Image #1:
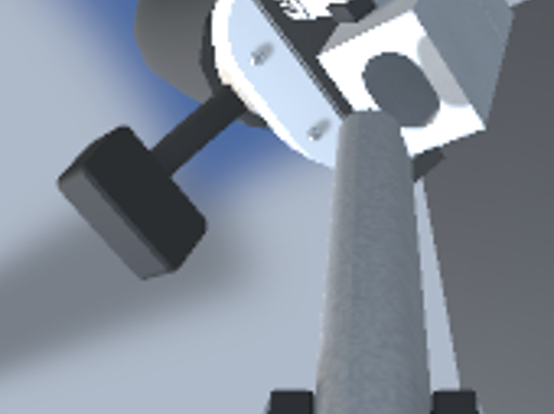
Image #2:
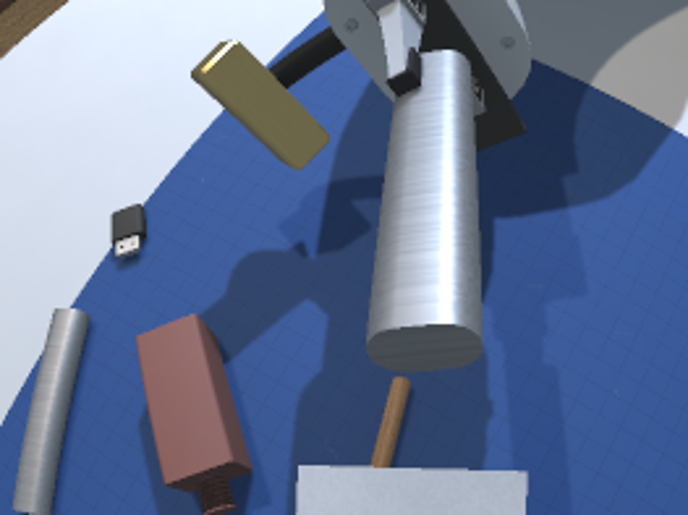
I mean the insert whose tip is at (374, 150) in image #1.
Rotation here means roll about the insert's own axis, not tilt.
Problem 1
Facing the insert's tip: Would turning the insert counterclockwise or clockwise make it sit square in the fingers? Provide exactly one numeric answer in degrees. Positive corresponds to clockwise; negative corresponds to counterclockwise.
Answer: -19
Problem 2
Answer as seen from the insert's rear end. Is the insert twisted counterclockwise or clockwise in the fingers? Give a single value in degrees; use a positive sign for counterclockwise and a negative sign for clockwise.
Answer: 19
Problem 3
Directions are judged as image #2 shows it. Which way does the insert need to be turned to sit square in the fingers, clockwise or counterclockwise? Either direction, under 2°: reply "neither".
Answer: Counterclockwise
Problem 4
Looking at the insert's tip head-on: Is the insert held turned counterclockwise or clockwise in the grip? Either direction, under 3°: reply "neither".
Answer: Clockwise
